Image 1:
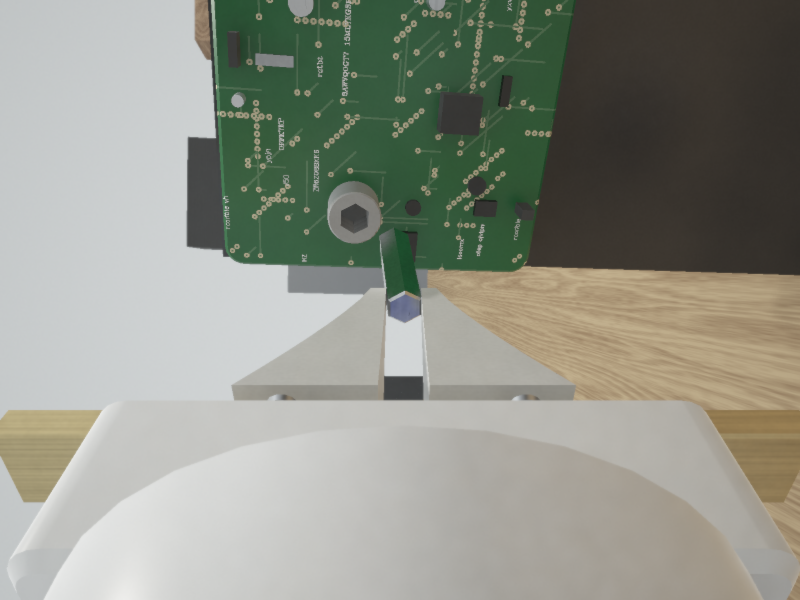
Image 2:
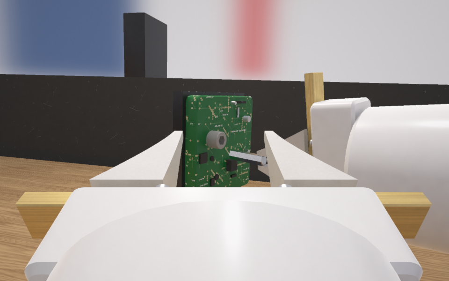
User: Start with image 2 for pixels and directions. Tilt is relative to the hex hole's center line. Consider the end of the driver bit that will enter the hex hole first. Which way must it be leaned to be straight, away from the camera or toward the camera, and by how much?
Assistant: Toward the camera, 5.4°
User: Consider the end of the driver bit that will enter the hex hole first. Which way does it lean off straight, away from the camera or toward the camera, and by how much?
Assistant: Away from the camera, 5.4°
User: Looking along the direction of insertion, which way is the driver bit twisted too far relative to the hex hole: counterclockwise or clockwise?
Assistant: counterclockwise
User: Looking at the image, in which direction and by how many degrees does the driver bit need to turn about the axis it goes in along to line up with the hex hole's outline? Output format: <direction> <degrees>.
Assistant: clockwise 4.8
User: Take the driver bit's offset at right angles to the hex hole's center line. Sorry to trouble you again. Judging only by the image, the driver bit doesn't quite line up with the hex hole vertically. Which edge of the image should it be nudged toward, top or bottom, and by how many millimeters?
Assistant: Top, 10 mm
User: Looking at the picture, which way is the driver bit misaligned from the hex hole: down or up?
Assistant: Down
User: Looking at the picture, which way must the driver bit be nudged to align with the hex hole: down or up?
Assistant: Up
